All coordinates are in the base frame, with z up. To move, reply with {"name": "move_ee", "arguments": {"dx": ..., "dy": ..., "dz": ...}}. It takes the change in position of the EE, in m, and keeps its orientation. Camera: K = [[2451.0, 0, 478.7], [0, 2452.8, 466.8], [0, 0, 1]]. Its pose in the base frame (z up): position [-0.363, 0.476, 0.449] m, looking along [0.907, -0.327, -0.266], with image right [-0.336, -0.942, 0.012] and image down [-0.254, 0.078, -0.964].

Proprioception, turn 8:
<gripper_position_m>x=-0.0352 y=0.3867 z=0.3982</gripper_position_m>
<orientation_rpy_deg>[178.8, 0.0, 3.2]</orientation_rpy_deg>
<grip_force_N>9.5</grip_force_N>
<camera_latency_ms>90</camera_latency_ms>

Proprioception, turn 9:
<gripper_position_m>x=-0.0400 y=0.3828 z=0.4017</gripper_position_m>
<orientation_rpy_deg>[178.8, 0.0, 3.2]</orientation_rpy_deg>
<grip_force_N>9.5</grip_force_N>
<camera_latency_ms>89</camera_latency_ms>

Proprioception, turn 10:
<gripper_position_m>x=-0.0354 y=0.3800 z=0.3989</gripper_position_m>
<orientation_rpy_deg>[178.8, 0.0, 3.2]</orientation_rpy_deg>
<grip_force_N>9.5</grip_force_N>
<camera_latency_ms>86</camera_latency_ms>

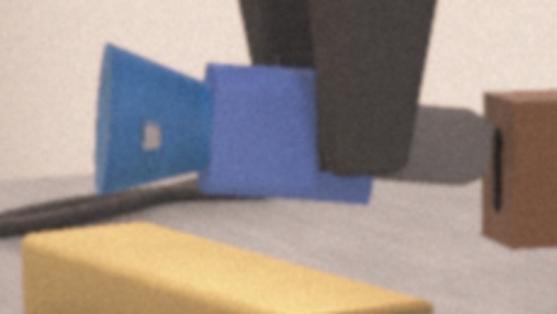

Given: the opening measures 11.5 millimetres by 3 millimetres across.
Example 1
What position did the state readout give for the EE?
x=-0.0354 y=0.3800 z=0.3989
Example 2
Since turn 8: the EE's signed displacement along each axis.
x=-0.0002 y=-0.0067 z=0.0007
